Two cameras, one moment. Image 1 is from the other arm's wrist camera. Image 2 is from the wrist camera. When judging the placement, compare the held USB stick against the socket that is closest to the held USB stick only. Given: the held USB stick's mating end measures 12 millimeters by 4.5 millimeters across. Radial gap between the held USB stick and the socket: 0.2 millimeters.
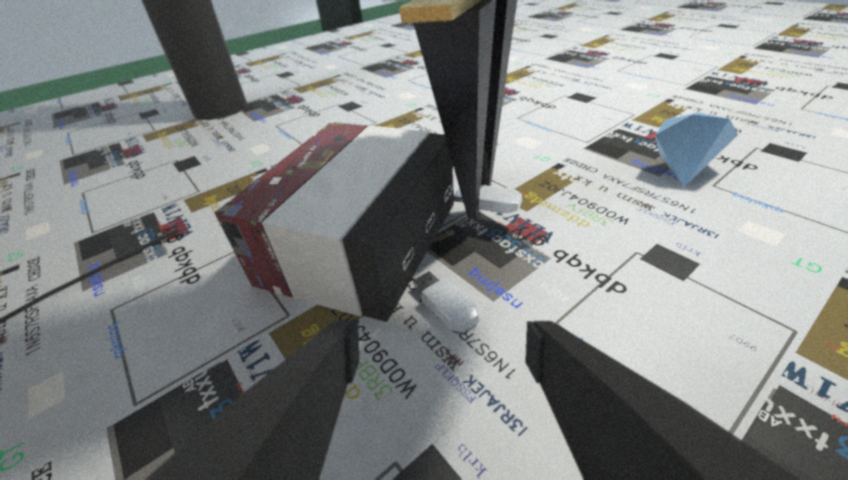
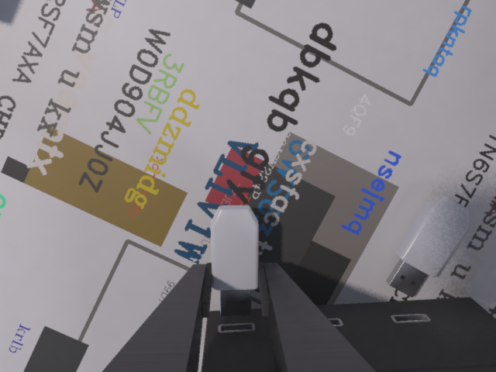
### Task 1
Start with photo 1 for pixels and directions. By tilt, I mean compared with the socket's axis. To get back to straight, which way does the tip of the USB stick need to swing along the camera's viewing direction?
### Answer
Toward the camera

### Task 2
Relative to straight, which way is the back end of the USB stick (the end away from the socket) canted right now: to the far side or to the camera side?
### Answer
Camera side
